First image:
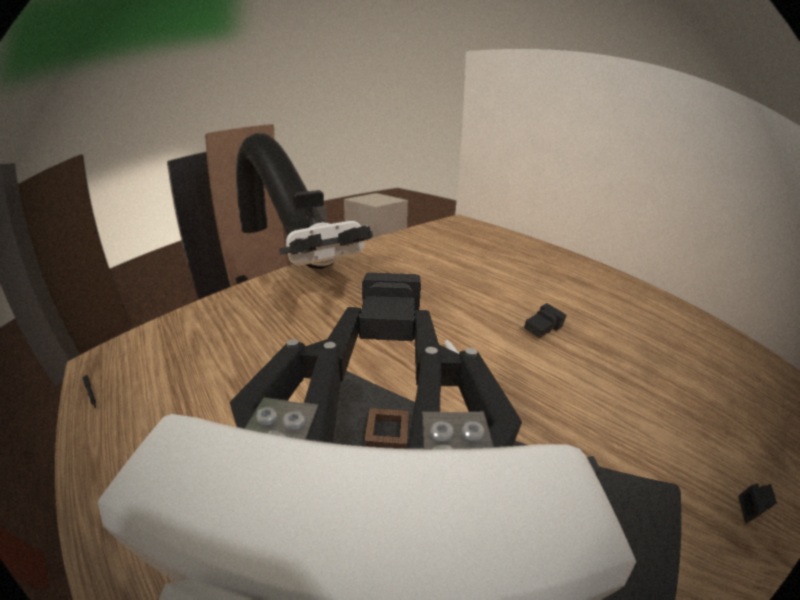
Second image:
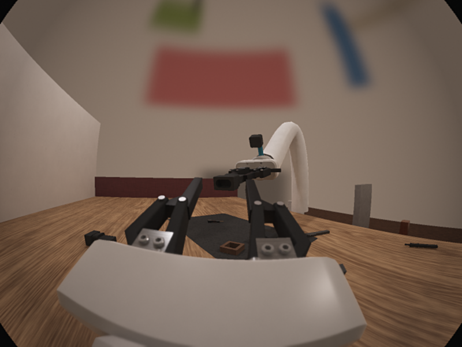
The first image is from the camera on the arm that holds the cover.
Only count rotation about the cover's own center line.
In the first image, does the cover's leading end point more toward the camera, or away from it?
away
